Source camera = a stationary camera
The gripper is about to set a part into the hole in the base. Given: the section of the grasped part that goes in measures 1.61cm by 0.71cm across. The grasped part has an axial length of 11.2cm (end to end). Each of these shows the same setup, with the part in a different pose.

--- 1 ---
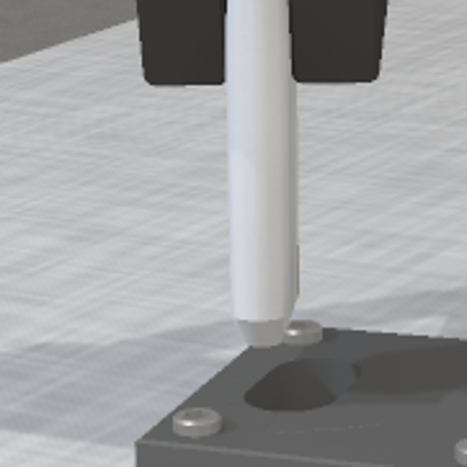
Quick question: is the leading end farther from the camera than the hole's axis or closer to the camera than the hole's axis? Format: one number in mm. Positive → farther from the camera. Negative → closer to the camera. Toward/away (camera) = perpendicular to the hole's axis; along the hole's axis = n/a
-1.0

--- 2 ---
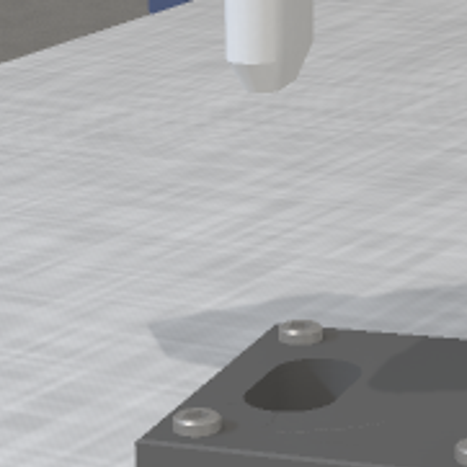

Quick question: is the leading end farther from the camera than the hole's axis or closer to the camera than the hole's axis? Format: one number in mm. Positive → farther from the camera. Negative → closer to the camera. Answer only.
+2.9

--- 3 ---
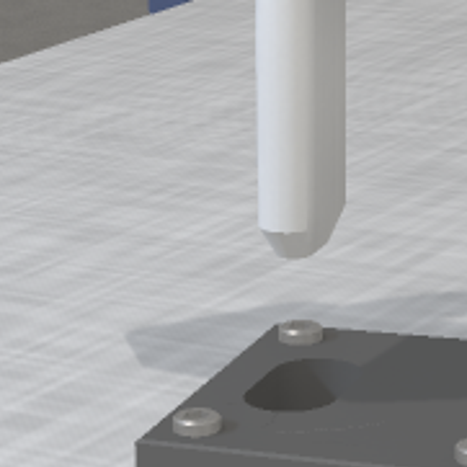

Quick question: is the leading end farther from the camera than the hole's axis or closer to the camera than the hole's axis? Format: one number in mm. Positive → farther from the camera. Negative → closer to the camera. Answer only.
0.0

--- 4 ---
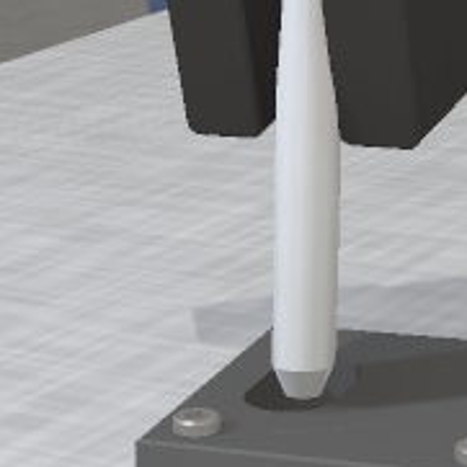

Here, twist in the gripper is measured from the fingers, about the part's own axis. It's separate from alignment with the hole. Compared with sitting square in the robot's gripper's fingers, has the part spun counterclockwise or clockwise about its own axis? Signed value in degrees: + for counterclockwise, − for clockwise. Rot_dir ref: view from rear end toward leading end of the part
+25

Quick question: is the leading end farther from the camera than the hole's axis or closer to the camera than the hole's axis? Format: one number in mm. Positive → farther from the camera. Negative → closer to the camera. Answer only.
-3.2

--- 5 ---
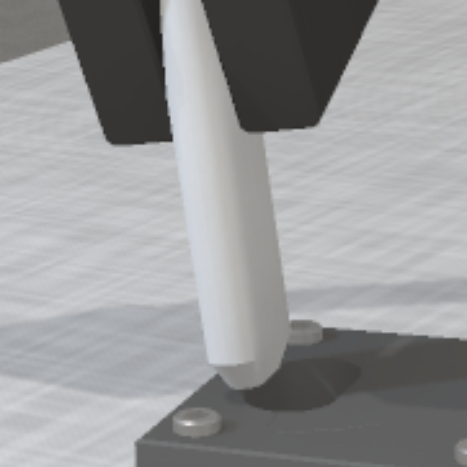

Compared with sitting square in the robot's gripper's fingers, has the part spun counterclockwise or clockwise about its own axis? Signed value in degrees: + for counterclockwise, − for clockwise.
+2

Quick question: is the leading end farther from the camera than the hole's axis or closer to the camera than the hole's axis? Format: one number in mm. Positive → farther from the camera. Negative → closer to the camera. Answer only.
+0.1

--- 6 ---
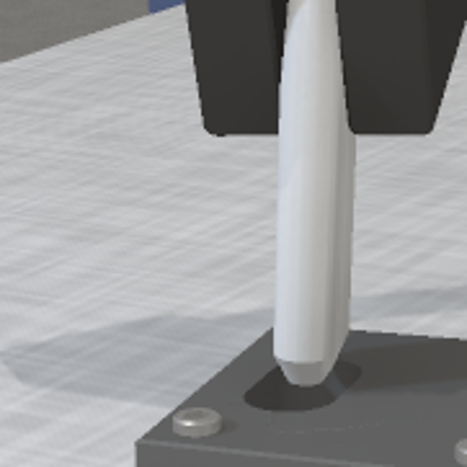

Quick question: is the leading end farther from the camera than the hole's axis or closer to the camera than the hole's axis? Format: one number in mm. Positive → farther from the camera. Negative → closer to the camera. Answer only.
+3.7

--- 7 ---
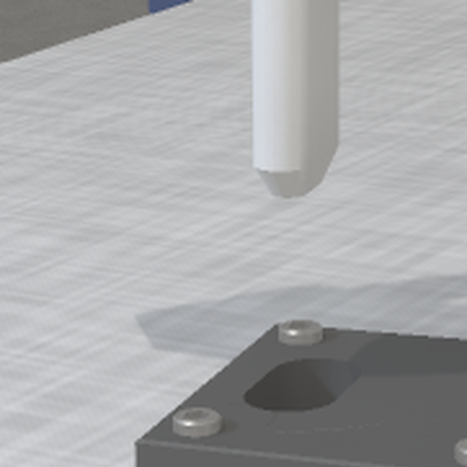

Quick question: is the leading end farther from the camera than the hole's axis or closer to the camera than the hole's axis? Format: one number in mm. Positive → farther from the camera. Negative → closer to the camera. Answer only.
+9.2

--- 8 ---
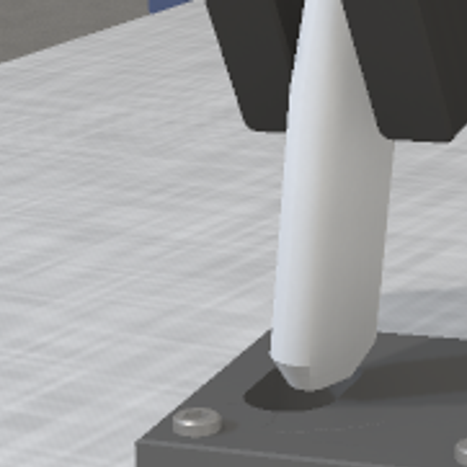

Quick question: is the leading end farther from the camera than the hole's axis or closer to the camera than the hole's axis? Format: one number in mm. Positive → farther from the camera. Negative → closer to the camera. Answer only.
-1.3
